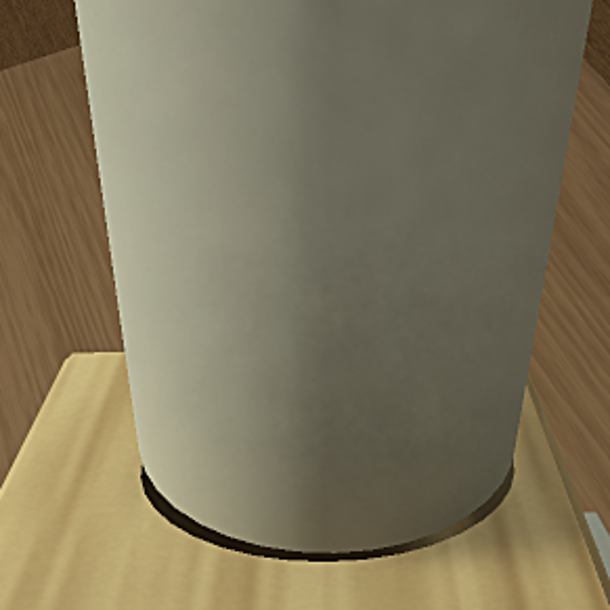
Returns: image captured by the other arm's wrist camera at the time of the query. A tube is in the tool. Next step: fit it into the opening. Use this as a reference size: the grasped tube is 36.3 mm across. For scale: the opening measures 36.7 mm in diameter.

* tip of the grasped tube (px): [325, 428]
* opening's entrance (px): [326, 459]
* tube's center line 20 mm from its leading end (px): [328, 228]
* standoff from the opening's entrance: 3.4 mm
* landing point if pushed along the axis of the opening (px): [326, 459]
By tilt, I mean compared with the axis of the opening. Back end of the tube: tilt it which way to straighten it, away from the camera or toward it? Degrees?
Away from the camera, 9°
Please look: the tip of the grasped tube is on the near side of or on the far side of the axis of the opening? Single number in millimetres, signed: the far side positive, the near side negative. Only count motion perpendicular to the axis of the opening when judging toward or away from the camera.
0.0
